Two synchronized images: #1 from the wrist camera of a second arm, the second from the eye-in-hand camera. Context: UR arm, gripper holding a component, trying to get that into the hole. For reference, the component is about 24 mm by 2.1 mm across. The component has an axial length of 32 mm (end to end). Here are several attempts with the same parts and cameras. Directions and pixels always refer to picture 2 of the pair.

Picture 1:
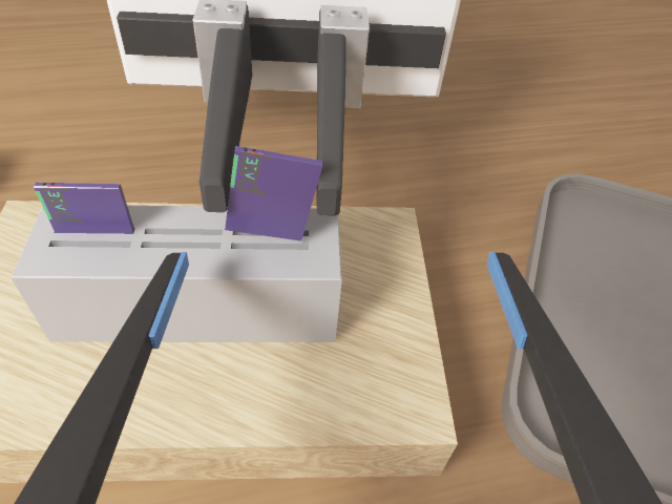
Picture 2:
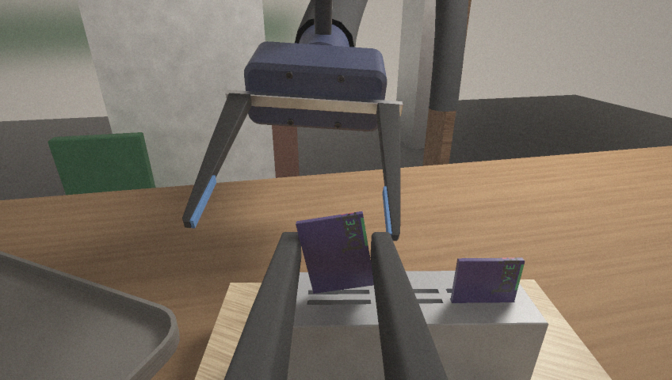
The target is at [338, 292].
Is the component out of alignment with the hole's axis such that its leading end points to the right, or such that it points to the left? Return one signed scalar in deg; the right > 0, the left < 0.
10
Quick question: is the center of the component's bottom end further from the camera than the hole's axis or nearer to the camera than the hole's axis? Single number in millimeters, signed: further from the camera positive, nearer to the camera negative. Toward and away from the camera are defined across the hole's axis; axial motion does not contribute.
-1.9
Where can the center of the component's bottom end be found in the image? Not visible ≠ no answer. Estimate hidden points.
[343, 288]
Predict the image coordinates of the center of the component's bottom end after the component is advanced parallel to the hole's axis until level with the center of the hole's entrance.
[343, 295]
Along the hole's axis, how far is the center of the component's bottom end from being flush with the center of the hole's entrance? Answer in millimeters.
3.7 mm

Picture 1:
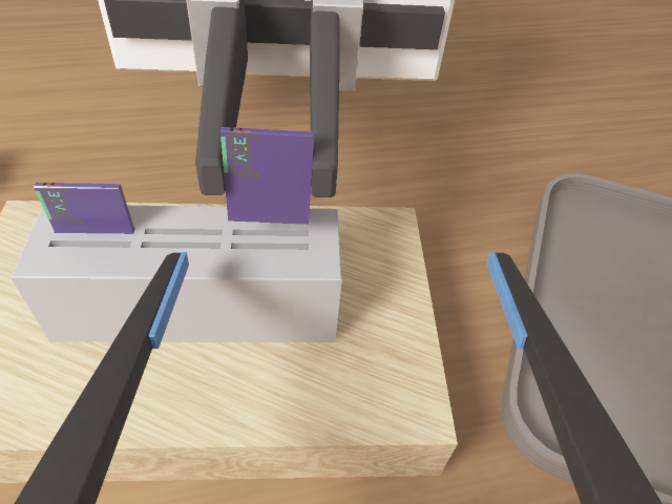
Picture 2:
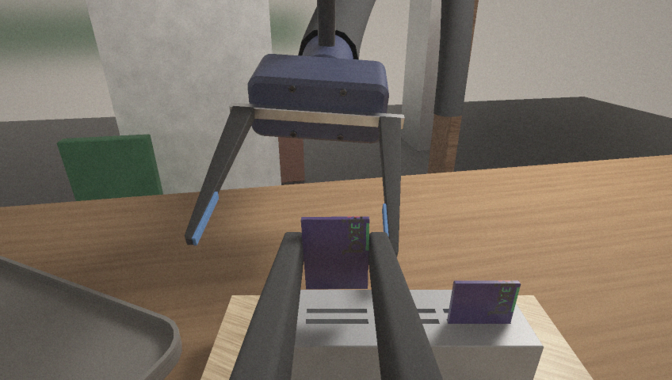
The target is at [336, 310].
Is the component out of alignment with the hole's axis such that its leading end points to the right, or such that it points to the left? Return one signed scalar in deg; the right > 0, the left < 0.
1
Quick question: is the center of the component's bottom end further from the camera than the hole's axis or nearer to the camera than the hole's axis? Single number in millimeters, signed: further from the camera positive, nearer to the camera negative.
0.2
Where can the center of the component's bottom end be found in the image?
[336, 287]
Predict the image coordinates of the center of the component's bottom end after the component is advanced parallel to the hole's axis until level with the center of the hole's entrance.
[336, 310]
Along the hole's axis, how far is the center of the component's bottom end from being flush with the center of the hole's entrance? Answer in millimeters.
11.7 mm

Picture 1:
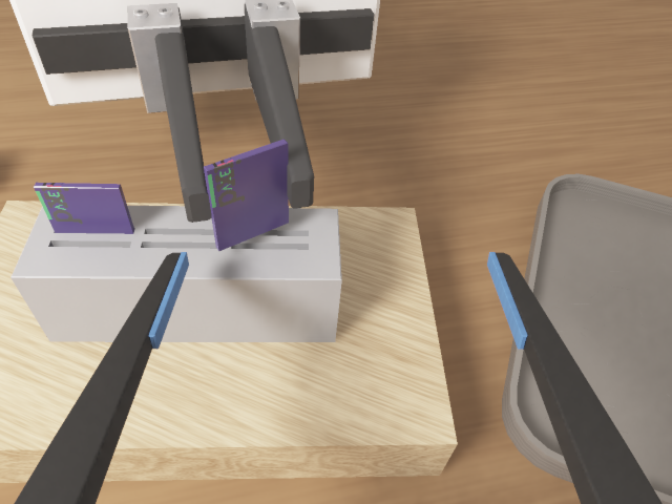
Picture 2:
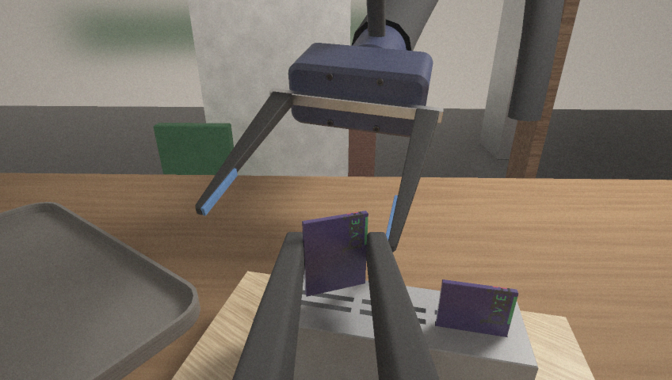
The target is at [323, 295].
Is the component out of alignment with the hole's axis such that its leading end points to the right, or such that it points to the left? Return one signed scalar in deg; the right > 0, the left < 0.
0
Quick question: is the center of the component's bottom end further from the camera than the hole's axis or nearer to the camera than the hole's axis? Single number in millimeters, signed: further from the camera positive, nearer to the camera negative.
-1.6
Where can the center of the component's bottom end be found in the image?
[335, 288]
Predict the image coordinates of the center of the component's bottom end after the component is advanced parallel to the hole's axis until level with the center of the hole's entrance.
[335, 297]
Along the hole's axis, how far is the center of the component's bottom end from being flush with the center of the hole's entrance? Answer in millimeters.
4.6 mm

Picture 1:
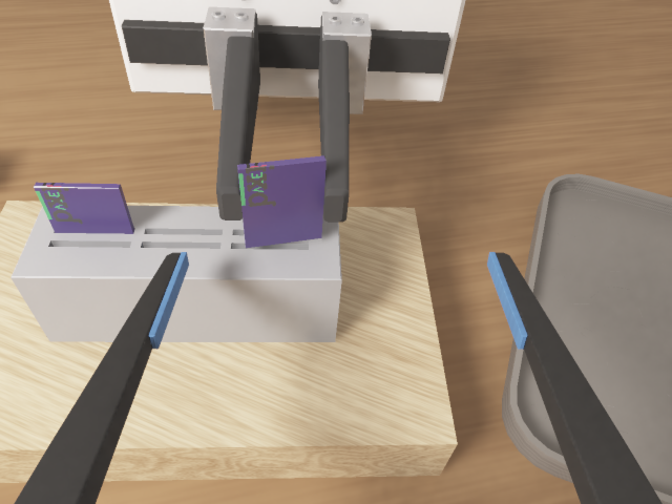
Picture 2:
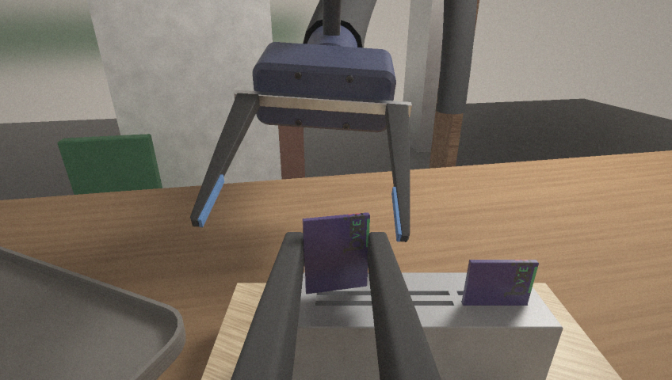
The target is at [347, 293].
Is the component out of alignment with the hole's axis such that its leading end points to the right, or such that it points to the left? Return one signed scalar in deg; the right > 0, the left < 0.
0
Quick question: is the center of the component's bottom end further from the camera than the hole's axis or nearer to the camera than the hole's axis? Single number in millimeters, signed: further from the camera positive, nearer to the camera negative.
-0.3
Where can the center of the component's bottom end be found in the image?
[336, 288]
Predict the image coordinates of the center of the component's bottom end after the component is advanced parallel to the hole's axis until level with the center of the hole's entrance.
[336, 293]
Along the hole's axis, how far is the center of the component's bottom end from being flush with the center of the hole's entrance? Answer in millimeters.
2.3 mm

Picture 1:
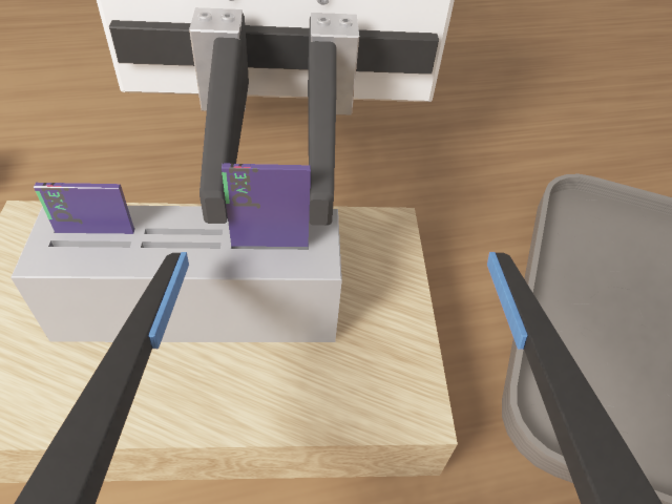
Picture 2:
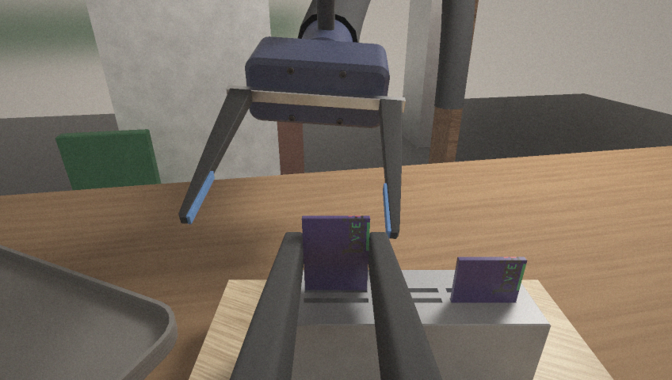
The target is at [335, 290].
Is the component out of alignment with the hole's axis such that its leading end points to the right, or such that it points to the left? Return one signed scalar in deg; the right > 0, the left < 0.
0
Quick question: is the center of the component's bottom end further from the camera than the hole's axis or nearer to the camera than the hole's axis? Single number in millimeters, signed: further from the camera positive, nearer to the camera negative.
0.0
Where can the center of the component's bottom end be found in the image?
[335, 288]
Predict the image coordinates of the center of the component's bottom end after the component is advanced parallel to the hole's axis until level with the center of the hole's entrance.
[335, 290]
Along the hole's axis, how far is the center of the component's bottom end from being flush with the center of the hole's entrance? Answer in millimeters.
0.9 mm
